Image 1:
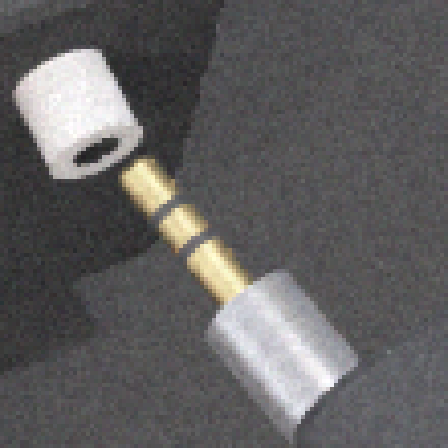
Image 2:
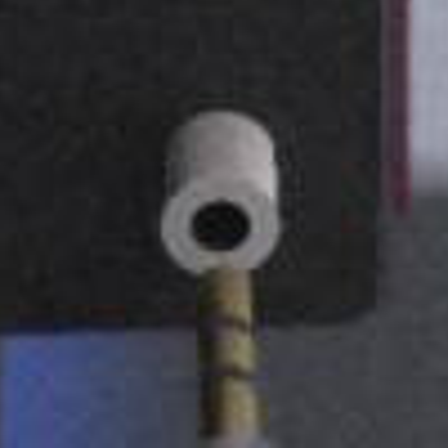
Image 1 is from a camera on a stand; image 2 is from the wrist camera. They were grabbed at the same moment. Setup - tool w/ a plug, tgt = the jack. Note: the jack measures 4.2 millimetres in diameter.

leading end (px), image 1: [133, 168]
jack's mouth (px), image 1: [96, 151]
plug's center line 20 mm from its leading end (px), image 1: [297, 367]
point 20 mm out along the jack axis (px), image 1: [210, 376]
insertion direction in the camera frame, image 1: [-0.38, -0.76, 0.52]
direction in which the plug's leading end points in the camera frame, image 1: [-0.57, -0.67, 0.48]
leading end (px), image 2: [222, 276]
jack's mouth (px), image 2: [220, 226]
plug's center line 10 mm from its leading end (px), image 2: [227, 417]
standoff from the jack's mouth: 2.4 mm
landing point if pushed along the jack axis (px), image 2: [222, 251]
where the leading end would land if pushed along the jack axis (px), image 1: [119, 142]
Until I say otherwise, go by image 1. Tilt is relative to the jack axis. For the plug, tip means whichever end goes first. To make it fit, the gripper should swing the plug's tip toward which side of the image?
Right
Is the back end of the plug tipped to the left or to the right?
right
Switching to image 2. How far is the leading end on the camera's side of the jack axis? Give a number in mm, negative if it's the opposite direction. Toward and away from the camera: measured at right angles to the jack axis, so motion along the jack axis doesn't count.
-2.0
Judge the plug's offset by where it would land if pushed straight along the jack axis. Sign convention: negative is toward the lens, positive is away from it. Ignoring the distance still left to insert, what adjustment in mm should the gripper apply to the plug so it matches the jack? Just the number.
-2.0
